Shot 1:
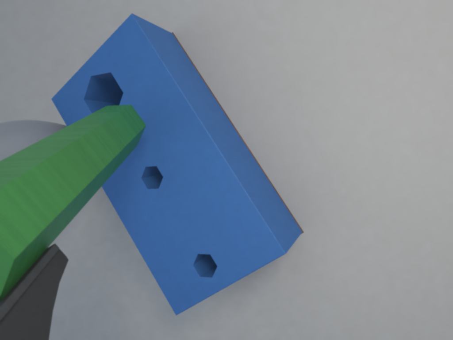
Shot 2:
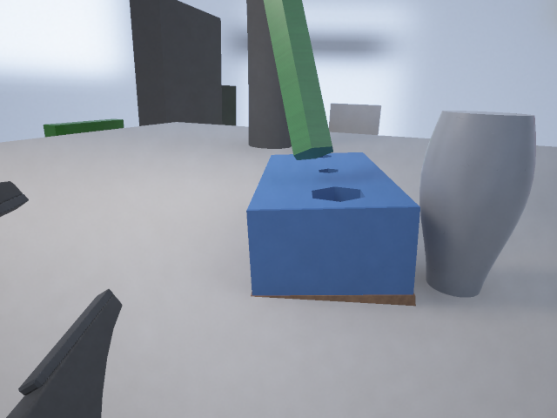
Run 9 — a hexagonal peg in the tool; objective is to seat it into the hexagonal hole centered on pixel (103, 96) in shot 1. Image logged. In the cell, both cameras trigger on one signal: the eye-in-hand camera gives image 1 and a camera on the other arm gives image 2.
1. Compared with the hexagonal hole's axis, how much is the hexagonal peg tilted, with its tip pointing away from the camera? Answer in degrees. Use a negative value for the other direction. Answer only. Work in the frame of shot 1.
24

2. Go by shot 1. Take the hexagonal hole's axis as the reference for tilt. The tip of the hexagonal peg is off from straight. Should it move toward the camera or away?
toward

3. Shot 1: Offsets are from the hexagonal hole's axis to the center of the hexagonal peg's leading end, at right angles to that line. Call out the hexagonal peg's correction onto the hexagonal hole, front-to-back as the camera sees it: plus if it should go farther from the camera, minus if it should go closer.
+25 mm

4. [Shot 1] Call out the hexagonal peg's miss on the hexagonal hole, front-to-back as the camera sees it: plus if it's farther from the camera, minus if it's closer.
-25 mm

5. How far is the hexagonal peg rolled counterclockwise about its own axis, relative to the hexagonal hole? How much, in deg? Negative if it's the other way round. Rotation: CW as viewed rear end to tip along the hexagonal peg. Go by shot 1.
-5

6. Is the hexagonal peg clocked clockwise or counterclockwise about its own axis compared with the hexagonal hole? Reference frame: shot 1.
clockwise

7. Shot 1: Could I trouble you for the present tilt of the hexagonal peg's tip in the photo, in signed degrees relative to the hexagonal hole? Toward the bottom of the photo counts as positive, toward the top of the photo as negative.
-11°

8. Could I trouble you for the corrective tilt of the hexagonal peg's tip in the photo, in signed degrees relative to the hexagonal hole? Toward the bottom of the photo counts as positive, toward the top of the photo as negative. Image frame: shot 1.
+11°

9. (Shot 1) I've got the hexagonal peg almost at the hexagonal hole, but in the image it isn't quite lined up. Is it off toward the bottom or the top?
bottom

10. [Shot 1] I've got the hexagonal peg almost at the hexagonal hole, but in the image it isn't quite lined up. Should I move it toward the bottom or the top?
top
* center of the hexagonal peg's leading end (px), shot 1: (122, 126)
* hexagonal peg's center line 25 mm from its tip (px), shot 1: (105, 139)
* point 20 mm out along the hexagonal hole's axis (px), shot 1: (74, 92)
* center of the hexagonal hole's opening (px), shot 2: (337, 193)
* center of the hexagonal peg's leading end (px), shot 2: (313, 153)
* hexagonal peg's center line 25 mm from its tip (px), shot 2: (304, 108)
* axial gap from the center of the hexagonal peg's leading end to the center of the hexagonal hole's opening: 0.014 m
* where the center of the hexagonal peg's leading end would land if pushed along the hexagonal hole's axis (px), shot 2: (314, 180)
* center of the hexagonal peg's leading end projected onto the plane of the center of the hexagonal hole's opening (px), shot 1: (140, 126)

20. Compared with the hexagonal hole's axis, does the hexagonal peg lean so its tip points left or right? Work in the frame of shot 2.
right

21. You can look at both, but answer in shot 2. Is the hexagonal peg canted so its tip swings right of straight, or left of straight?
Right
